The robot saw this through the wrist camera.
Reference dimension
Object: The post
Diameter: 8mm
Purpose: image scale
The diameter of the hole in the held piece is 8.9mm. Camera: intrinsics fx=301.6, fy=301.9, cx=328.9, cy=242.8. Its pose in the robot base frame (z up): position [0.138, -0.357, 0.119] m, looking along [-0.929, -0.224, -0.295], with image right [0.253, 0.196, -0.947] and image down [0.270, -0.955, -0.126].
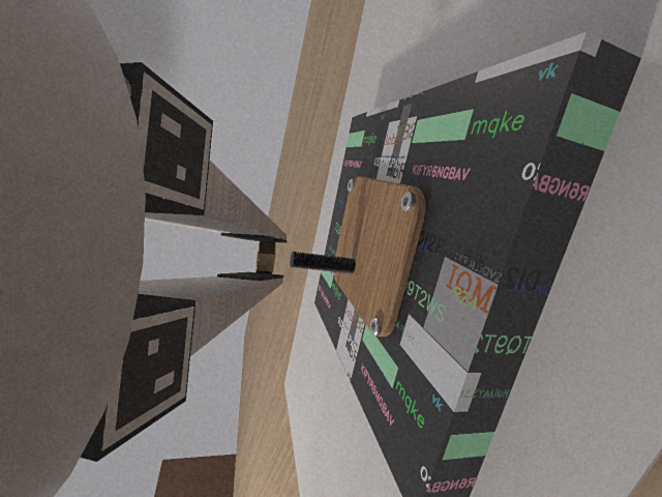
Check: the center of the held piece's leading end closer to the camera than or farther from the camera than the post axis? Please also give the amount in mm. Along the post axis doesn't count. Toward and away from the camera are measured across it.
Can't tell exactly from this view: probably between 10.0 mm closer and 2.0 mm farther. I'd look again from closer, or from another side.
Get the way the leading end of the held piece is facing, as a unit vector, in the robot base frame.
[0.02, 0.03, -1.00]
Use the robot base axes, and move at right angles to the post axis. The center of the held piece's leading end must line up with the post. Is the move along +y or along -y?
-y
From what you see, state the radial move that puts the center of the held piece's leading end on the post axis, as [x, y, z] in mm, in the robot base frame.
[-7.3, -1.8, 0.0]
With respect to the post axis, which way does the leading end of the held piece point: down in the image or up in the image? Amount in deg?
up, 1°
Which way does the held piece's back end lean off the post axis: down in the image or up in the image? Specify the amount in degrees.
down, 1°
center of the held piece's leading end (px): [273, 258]
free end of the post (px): [291, 259]
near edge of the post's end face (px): [292, 259]
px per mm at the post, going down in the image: 2.2
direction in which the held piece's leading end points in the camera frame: [0.96, 0.11, 0.27]
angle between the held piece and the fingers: 63°
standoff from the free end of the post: 9.0 mm
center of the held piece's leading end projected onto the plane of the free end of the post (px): [294, 260]
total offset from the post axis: 7.5 mm
